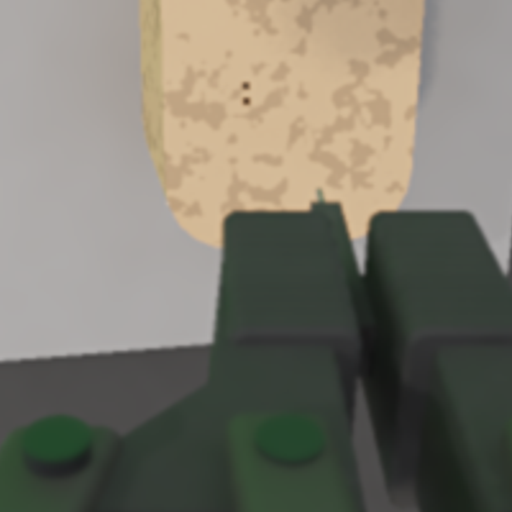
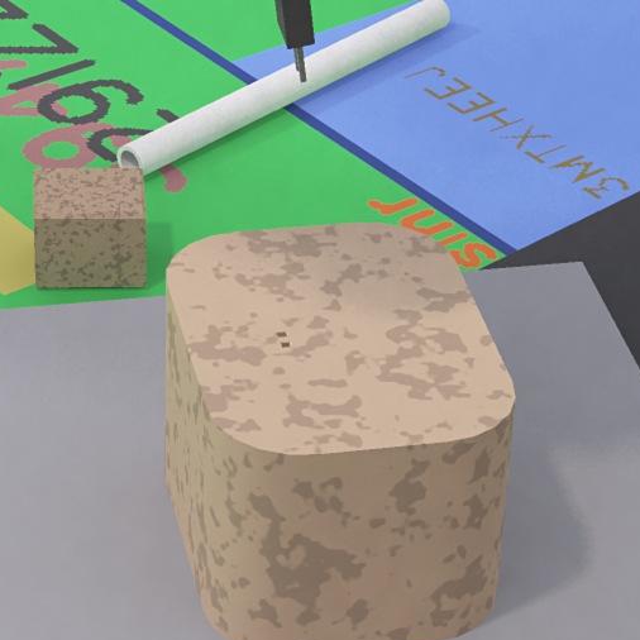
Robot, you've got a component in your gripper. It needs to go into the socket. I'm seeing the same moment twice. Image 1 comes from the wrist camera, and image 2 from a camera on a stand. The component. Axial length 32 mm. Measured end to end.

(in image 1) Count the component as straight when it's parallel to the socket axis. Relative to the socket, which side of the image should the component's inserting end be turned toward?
Left
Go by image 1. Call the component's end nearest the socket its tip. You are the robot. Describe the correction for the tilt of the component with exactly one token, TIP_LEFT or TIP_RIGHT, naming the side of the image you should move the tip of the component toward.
TIP_LEFT
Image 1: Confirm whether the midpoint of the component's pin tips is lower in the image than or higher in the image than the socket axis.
lower
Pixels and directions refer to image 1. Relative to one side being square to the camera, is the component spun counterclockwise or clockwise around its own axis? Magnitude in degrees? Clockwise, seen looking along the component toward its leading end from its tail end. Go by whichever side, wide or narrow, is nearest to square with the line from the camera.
Unclear from this view: probably between 37° clockwise and 7° clockwise. A closer look or another angle would help.
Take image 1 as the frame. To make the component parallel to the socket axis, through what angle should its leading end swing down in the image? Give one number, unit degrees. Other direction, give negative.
6
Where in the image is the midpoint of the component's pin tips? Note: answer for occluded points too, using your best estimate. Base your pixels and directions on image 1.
[318, 199]
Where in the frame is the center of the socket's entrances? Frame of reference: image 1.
[246, 93]
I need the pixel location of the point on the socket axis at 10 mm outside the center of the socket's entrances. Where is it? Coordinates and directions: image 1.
[260, 110]
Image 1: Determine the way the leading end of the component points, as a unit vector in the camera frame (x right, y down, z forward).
[0.00, -0.46, 0.89]
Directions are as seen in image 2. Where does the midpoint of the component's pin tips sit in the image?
[301, 74]
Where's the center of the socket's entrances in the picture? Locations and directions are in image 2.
[284, 339]
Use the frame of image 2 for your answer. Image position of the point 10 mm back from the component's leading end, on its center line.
[293, 8]
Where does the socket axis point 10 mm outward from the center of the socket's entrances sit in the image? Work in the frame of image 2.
[286, 276]
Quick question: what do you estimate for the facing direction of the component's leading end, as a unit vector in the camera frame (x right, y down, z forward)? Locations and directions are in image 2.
[0.06, 0.72, 0.70]
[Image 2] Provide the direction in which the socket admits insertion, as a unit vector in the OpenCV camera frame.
[-0.07, 0.80, 0.60]
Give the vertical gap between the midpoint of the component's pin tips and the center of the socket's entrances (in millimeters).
41.6 mm
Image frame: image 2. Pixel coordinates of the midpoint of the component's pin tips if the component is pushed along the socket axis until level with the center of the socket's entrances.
[290, 347]
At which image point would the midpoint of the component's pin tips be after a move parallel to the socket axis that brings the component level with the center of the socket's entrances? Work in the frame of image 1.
[249, 107]
